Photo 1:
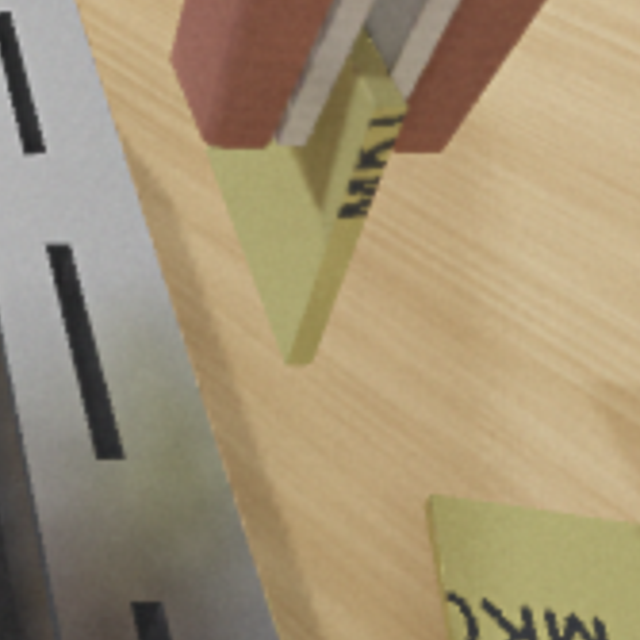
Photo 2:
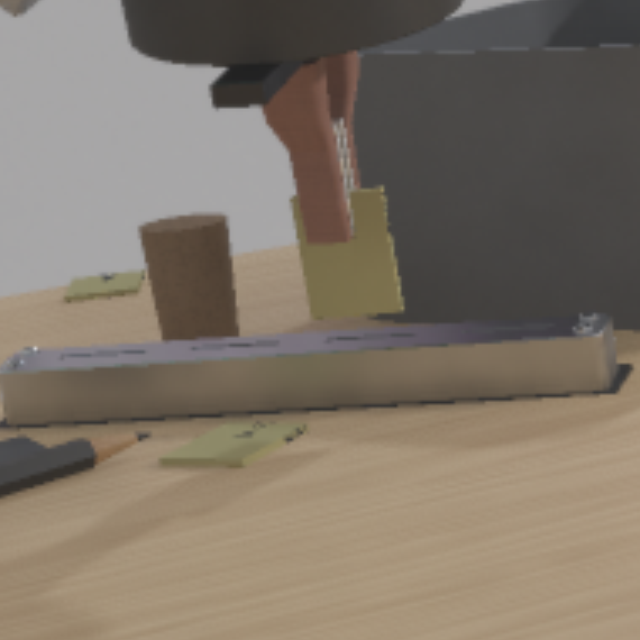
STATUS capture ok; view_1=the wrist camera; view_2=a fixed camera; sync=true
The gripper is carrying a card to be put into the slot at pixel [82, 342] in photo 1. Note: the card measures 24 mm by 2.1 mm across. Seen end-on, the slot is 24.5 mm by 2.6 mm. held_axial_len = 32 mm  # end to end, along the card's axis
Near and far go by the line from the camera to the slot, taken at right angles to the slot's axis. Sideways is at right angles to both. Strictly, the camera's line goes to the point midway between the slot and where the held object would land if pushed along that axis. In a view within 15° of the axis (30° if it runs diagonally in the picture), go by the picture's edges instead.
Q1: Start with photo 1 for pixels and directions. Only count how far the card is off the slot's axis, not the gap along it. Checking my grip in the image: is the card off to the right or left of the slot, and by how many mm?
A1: Right, 12 mm
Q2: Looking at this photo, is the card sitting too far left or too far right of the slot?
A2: It's sitting too far right.
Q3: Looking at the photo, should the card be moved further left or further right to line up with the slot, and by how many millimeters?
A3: Further left, 12 mm
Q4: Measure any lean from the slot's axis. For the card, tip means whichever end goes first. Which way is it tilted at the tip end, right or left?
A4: right
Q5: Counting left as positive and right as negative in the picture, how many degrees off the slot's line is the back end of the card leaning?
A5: 4°
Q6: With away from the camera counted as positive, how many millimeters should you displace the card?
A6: -9 mm
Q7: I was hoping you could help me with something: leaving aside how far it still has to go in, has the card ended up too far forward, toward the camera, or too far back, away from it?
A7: back
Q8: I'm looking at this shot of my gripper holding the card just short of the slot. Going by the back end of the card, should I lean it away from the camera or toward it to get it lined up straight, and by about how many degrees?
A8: Away from the camera, 4°
